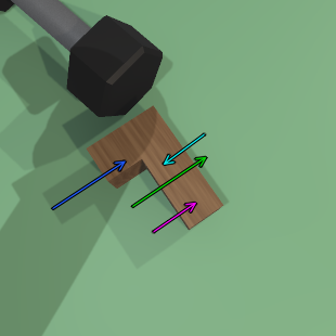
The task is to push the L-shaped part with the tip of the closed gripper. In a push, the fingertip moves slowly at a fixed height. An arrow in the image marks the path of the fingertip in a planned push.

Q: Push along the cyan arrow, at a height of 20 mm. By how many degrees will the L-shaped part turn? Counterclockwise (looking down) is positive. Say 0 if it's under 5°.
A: 0
